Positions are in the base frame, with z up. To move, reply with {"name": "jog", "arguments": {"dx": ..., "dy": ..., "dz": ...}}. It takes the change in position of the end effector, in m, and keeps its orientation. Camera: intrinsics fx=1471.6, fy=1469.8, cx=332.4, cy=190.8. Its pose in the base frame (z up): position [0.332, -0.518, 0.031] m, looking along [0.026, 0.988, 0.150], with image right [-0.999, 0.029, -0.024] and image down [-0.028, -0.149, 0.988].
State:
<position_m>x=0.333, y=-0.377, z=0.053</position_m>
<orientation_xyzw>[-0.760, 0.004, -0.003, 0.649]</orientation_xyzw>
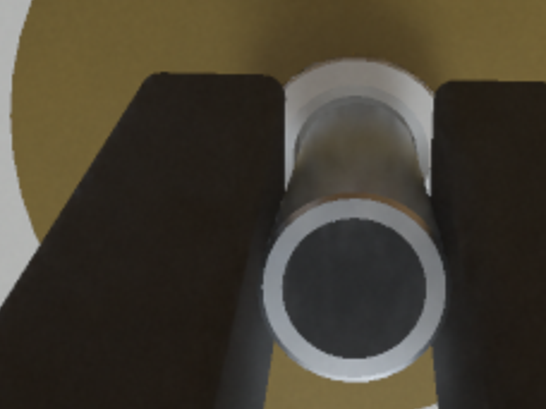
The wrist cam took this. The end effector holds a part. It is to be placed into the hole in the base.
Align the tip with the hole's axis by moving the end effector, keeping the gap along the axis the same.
{"name": "jog", "arguments": {"dx": 0.000, "dy": 0.000, "dz": 0.000}}
